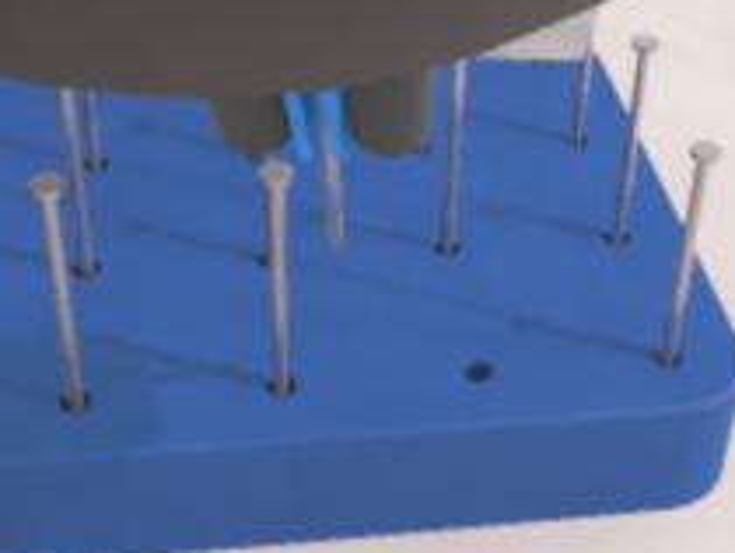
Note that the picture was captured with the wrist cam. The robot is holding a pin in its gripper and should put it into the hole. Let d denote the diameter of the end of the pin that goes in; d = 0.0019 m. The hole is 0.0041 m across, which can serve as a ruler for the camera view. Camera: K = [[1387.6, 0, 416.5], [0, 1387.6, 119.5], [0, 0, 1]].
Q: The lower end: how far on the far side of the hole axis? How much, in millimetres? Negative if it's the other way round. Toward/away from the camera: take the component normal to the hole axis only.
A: -5.0
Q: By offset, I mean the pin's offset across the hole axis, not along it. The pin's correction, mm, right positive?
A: 20.1 mm
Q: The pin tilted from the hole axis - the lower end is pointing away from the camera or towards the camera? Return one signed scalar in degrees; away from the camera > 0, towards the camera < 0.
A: 17
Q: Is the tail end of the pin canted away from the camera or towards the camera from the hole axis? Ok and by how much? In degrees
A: Towards, 17 deg
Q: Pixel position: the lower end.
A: (336, 252)
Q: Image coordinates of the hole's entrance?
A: (477, 370)
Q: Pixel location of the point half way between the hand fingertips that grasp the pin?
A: (326, 60)
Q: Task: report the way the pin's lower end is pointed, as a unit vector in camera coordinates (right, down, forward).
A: [-0.01, 0.64, 0.77]
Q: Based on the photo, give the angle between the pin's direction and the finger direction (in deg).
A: 20 deg
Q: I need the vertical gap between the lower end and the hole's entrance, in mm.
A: 24.6 mm
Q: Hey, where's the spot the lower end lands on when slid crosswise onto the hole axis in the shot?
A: (489, 236)
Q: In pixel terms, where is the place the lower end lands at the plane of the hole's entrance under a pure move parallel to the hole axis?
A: (335, 388)
